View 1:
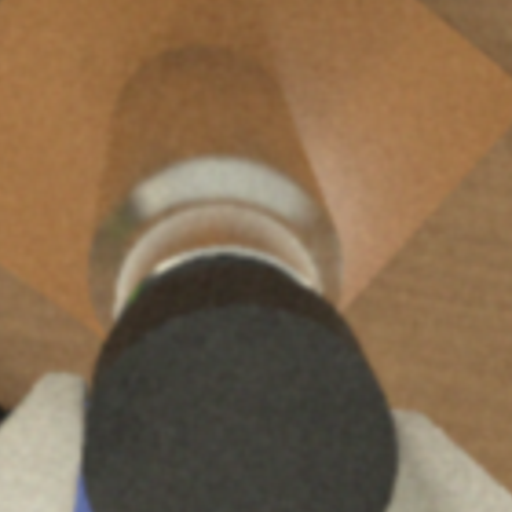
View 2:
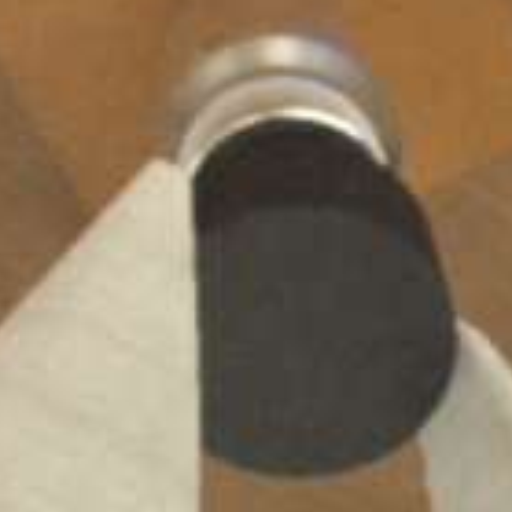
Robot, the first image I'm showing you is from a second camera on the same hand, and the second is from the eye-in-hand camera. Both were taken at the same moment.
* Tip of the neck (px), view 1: [223, 352]
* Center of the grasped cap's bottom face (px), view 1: [230, 400]
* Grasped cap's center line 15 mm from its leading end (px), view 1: [238, 453]
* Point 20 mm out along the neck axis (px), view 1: [231, 432]
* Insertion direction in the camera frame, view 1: [0.00, -0.26, 0.97]
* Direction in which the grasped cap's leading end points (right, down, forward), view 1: [0.00, -0.14, 0.99]
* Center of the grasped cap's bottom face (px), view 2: [293, 264]
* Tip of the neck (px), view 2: [288, 217]
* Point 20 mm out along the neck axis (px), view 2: [302, 286]
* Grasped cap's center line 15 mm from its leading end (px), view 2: [297, 338]
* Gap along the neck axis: 13 mm
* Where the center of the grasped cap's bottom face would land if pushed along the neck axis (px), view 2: [285, 220]
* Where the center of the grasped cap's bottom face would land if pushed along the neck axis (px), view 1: [225, 349]
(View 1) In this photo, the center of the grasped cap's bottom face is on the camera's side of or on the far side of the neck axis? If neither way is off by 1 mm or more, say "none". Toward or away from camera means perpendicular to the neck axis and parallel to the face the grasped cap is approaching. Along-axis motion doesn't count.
none
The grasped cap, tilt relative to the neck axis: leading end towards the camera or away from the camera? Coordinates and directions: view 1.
Away
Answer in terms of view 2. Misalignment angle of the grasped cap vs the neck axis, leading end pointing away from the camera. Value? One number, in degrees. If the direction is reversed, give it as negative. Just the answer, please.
-6.0
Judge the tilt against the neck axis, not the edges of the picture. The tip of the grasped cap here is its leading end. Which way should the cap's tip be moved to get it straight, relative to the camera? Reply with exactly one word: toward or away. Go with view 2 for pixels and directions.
away
